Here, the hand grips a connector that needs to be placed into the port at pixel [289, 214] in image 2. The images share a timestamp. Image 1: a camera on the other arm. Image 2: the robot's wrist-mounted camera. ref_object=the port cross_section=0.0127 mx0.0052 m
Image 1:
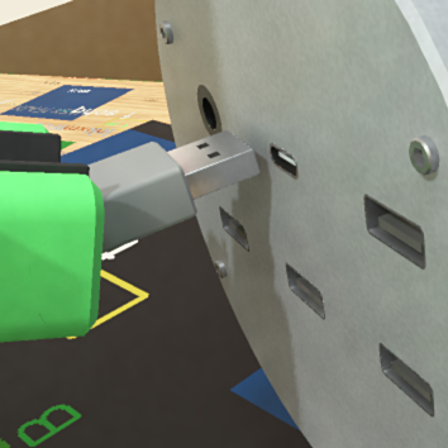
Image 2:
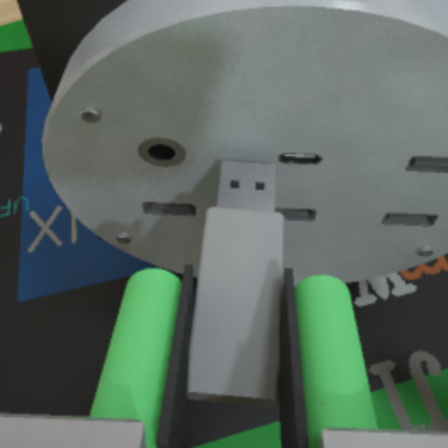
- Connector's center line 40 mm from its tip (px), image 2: [233, 375]
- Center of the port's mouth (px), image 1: [304, 290]
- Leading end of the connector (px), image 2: [248, 166]
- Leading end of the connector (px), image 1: [243, 150]
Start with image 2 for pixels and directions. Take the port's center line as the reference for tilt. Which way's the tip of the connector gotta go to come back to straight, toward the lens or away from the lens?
Away
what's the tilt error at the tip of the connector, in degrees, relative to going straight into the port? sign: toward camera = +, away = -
+5°
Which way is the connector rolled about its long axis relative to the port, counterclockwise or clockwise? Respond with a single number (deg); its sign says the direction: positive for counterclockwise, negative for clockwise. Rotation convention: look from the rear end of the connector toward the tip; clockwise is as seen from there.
1
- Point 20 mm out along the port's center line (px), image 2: [292, 293]
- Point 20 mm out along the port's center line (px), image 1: [197, 333]
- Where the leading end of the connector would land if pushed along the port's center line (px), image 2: [249, 159]
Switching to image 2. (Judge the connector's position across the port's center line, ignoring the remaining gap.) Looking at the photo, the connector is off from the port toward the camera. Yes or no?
Yes
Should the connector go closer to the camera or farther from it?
Farther
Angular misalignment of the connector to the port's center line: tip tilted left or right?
Right
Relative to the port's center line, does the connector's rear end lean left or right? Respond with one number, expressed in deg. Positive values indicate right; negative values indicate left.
-3
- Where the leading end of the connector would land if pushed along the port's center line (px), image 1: [254, 147]
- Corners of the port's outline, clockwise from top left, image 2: [265, 207], [315, 209], [313, 220], [263, 218]
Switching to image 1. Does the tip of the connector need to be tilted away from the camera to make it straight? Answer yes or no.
yes
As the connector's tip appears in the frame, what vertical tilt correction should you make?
Tip tilted down
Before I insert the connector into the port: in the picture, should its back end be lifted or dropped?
Lifted
